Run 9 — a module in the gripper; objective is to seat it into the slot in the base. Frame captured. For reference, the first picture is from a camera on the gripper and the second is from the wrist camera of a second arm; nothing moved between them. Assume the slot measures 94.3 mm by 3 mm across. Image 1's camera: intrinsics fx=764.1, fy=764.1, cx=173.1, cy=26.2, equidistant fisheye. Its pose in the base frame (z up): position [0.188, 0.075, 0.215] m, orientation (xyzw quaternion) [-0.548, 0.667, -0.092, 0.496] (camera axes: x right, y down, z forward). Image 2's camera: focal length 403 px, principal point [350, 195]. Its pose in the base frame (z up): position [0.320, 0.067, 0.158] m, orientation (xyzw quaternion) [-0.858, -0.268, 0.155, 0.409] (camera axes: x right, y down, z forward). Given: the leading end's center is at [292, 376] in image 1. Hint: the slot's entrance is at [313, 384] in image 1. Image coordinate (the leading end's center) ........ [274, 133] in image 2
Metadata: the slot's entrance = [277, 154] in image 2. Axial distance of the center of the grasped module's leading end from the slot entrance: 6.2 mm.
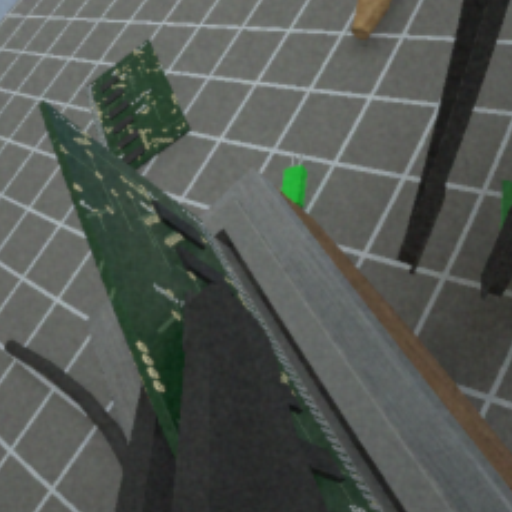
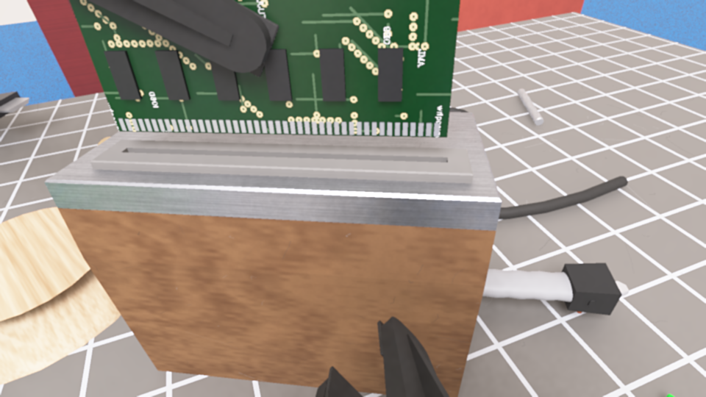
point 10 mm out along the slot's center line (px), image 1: [283, 367]
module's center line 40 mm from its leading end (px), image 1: [138, 288]
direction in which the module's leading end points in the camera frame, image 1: [0.63, 0.60, 0.49]
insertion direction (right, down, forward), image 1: [0.63, 0.60, 0.49]
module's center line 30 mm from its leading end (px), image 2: [256, 15]
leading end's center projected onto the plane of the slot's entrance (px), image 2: [277, 153]
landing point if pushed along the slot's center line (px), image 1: [310, 386]
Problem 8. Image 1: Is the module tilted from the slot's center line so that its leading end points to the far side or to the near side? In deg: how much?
far side, 0.3°
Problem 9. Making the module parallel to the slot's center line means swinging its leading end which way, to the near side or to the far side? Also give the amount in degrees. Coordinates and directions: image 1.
near side, 0.3°
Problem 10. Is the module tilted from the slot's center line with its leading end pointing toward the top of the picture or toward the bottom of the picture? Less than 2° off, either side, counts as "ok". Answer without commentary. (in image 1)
ok
